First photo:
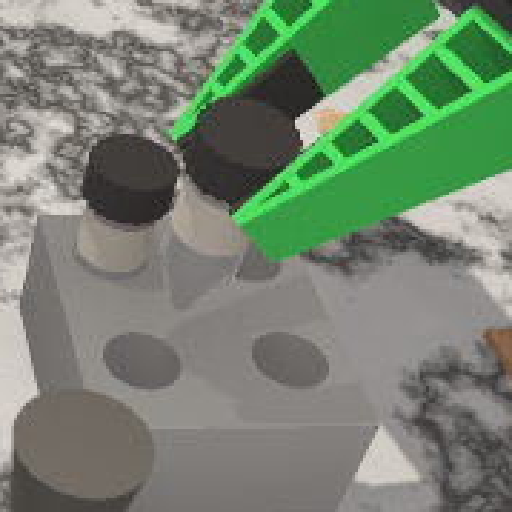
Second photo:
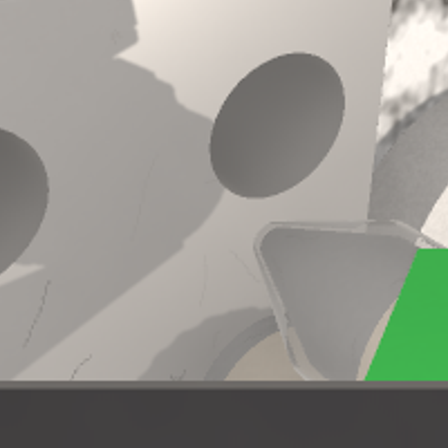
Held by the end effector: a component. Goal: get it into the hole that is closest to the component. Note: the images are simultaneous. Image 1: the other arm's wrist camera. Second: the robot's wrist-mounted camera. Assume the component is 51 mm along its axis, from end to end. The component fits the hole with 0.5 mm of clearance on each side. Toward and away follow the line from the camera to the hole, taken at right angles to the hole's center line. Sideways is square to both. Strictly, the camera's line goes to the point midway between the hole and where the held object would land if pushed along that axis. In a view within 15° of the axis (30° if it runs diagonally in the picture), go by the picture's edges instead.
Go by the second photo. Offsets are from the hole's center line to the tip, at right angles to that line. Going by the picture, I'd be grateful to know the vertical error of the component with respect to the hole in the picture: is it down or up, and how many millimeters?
Down, 10.0 mm
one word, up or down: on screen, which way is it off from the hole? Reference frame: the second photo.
down
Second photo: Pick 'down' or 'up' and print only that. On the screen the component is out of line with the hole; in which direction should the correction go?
up
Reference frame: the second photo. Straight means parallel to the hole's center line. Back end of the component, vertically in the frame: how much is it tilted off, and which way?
3°, up
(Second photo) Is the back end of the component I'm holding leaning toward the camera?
Yes.
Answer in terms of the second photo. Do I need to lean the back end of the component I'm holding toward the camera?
No.
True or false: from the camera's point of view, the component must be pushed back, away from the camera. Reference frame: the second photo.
True
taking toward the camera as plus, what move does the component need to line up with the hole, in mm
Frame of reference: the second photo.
-0.8 mm
